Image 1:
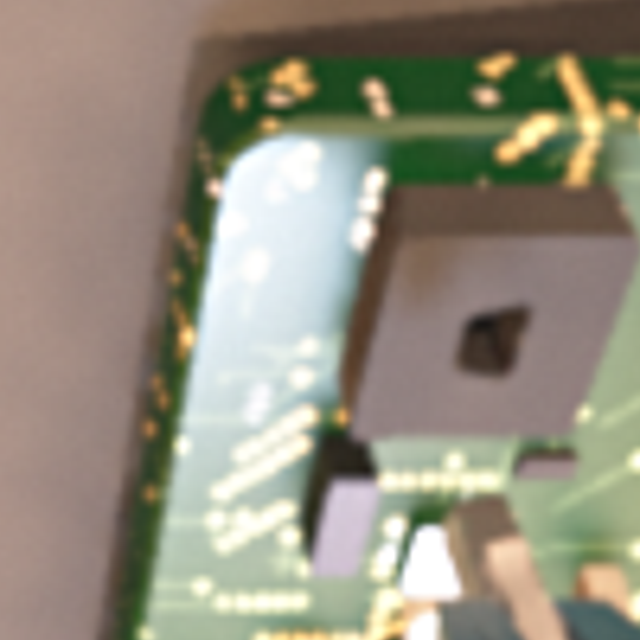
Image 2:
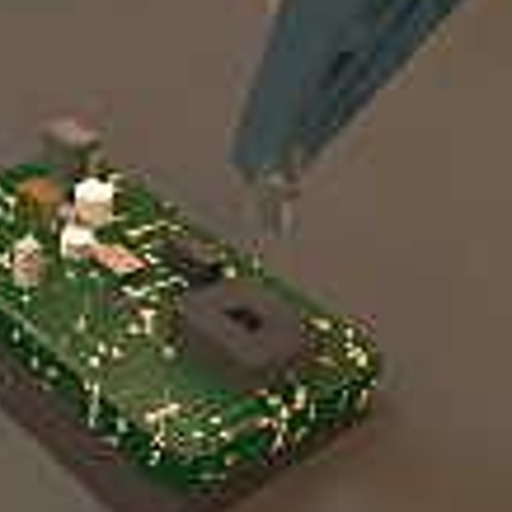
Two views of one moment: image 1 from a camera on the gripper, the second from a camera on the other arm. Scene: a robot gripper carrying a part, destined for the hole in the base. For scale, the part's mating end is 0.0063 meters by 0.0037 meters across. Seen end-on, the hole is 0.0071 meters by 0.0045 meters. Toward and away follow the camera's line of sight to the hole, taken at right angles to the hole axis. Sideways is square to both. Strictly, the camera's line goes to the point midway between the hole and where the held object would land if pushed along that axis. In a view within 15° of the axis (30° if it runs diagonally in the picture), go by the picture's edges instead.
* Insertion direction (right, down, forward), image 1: [-0.01, -0.71, 0.70]
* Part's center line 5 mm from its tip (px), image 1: [491, 577]
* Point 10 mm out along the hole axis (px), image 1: [525, 440]
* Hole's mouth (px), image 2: [248, 318]
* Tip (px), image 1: [469, 520]
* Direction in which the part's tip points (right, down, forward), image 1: [-0.09, -0.75, 0.66]
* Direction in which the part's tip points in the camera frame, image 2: [0.02, 0.74, 0.68]
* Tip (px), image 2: [271, 220]
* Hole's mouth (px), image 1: [490, 343]
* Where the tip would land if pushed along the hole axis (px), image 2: [253, 300]
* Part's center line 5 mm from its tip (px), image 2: [274, 191]
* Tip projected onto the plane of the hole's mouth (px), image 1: [422, 376]
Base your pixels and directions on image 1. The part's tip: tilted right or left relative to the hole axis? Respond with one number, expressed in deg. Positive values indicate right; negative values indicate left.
-3
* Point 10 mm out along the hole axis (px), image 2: [260, 264]
